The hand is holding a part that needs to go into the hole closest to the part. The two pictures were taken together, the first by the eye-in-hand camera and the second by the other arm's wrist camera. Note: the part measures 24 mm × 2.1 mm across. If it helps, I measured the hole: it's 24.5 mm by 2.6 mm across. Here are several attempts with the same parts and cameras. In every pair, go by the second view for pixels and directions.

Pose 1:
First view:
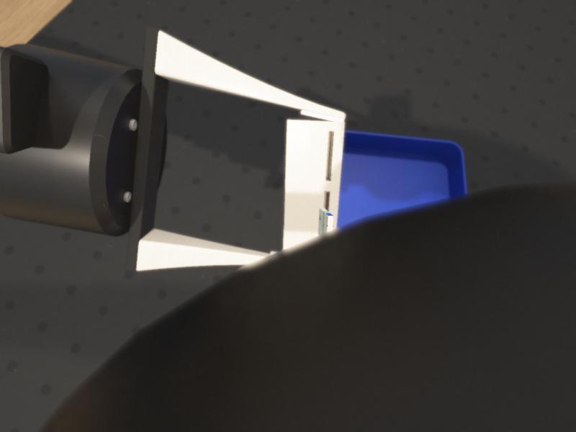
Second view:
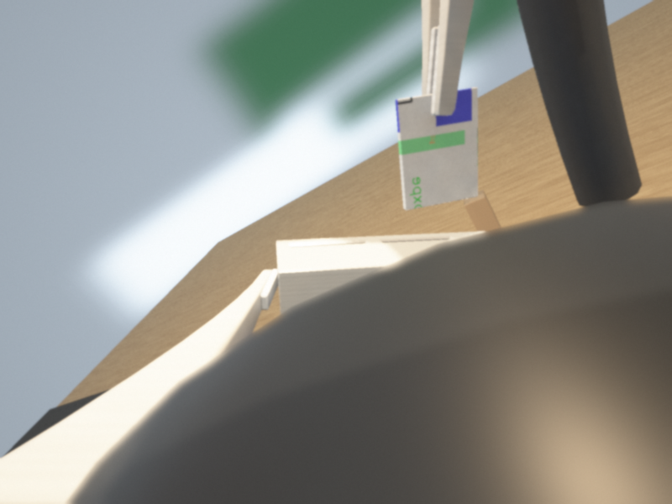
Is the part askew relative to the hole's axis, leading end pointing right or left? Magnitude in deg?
Right, 8 degrees
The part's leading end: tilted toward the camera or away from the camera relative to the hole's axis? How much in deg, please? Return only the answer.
Away, 4 degrees
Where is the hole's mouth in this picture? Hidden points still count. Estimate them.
[417, 239]

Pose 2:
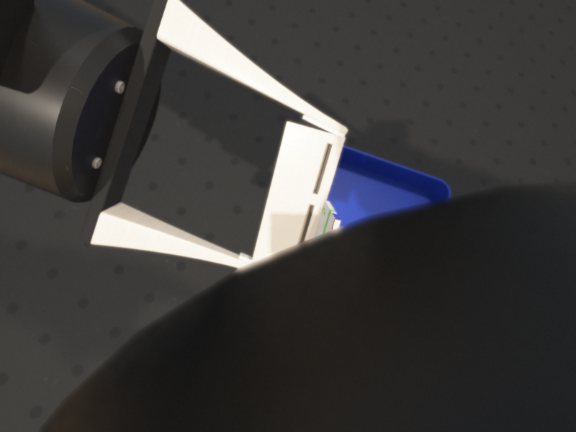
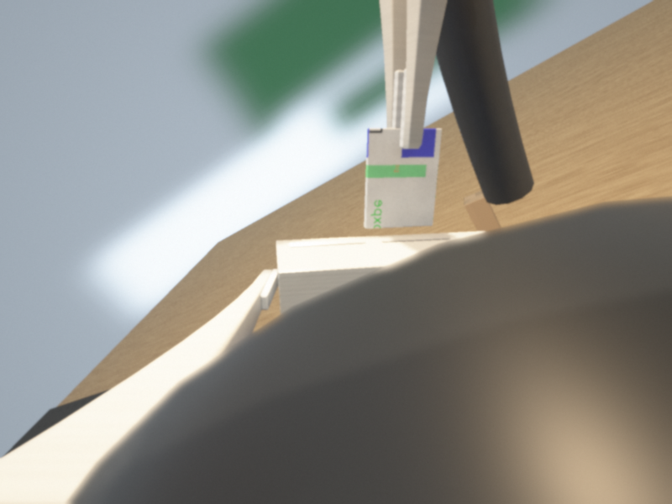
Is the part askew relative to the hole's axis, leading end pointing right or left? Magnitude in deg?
0 degrees
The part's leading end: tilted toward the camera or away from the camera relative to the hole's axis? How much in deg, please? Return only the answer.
0 degrees
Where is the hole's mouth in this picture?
[417, 239]
